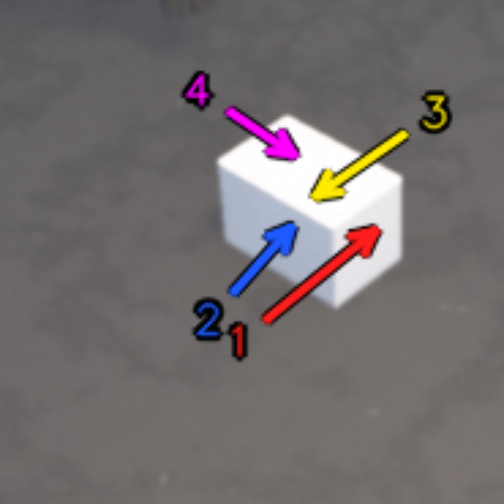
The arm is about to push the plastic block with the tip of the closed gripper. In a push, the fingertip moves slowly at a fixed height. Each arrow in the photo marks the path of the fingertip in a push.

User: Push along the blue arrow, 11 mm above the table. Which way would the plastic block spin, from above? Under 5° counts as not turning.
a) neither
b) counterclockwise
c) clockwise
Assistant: c
